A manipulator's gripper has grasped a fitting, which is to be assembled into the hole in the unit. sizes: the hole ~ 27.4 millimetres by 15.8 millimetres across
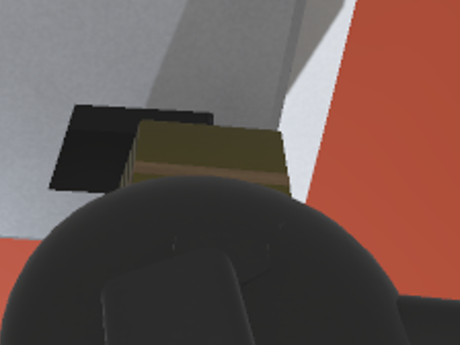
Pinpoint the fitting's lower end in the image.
x=204, y=167

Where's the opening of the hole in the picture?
x=138, y=153

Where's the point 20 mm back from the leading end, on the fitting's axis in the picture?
x=204, y=244

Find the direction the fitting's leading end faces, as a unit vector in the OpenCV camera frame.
[0.15, -0.54, 0.83]

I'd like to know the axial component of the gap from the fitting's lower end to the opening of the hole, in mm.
3 mm

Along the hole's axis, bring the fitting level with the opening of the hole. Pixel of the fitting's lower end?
x=202, y=158

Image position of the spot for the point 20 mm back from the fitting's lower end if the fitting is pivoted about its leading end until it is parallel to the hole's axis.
x=219, y=247

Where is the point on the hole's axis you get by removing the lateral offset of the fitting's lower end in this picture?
x=139, y=162

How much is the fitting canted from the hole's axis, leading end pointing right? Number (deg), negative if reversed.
5

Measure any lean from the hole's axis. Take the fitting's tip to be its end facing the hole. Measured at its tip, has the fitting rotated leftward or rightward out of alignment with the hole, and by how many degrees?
Rightward, 5°

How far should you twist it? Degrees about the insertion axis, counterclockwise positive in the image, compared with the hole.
-2

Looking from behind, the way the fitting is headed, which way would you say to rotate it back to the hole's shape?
Clockwise.

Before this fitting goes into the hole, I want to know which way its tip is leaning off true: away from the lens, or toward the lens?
Away from the lens

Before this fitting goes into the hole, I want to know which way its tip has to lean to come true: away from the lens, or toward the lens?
Toward the lens

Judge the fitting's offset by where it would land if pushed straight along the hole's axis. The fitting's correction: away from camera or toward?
Toward the camera.

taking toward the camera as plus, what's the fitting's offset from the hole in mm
-2 mm

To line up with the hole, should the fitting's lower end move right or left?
Left

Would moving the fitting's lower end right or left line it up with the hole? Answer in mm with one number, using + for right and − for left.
-10
